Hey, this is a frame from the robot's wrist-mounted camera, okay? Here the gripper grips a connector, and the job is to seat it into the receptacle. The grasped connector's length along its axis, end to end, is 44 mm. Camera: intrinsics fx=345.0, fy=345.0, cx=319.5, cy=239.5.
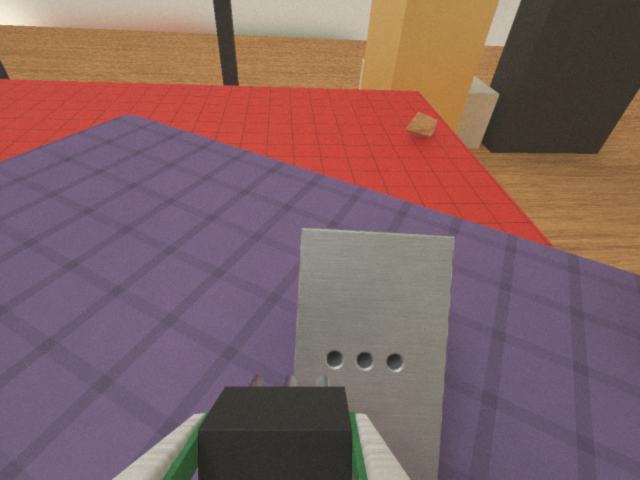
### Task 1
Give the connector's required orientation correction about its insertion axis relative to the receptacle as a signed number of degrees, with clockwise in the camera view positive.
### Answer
3°

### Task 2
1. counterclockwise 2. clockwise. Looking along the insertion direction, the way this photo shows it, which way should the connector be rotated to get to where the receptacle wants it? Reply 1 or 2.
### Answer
2

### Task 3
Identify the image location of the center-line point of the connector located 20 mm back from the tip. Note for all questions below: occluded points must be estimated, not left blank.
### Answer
(284, 408)

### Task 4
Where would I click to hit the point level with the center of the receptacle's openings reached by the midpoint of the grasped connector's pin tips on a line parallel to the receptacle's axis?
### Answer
(292, 370)

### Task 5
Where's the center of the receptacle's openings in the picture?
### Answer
(364, 361)

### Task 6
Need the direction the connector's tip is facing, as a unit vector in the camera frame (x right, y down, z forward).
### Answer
[0.00, 0.00, 1.00]

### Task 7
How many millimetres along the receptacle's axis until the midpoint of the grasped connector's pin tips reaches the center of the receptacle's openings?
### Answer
10 mm

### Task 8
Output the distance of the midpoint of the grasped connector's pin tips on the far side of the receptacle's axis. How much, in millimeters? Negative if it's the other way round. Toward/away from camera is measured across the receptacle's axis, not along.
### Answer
0

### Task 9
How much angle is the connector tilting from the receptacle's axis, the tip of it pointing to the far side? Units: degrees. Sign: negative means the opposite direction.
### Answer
2

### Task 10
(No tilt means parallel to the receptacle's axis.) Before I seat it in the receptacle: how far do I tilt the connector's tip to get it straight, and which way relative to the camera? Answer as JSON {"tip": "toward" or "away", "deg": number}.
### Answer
{"tip": "toward", "deg": 2}

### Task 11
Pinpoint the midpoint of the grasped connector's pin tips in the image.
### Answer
(290, 381)

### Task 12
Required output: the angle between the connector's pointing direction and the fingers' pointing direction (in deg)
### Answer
0
